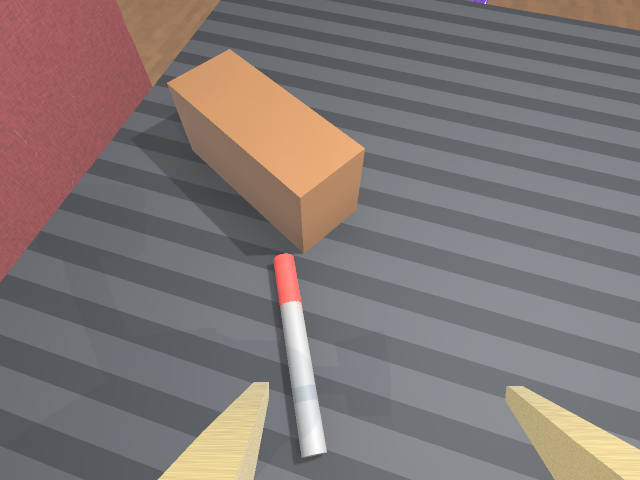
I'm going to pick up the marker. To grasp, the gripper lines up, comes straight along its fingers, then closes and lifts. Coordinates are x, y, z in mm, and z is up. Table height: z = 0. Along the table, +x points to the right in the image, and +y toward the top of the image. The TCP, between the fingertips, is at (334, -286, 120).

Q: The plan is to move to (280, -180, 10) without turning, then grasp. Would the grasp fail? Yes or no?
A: No

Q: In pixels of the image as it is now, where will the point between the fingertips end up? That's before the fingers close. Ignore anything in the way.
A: (284, 273)
